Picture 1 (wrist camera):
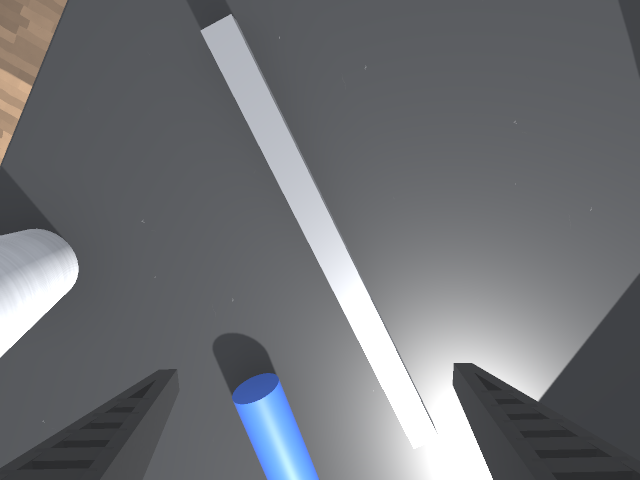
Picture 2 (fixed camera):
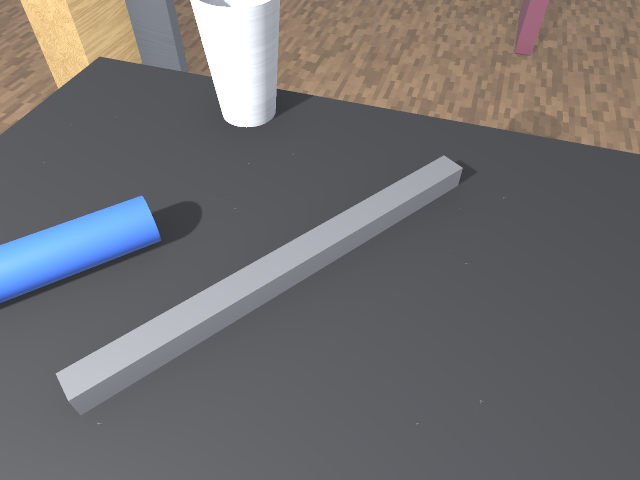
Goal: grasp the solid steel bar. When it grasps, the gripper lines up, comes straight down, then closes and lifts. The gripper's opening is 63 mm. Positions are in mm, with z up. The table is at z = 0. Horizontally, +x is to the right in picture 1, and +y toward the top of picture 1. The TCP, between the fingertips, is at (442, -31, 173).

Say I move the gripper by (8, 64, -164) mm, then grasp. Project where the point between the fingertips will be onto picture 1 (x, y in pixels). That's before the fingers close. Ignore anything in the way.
(330, 104)

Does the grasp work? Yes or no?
No

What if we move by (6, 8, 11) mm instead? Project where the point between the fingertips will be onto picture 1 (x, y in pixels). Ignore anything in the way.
(346, 369)

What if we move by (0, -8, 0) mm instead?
(315, 408)

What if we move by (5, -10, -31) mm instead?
(333, 350)
